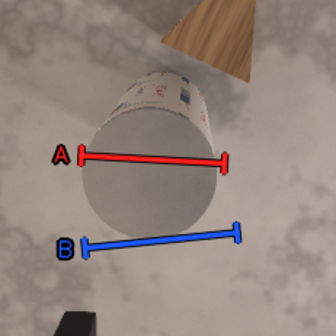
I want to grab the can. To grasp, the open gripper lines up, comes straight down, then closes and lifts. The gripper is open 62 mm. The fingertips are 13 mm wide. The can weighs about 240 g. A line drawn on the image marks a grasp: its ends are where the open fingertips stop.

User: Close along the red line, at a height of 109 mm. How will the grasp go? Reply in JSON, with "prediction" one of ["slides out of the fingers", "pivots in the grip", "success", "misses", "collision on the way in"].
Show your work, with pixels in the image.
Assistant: Open fingertips: (81, 155) and (224, 163)
Way in: clear.
The fingers overlap it by 25 mm from their tips.
Width at the pads: 52 mm
Once gripped, the pads press on it head-on.
Weight: about 240 g
Center of mass: (158, 138), 0 mm horizontally from the middle of where it's gripped
The pads can hold that.
Answer: {"prediction": "success"}
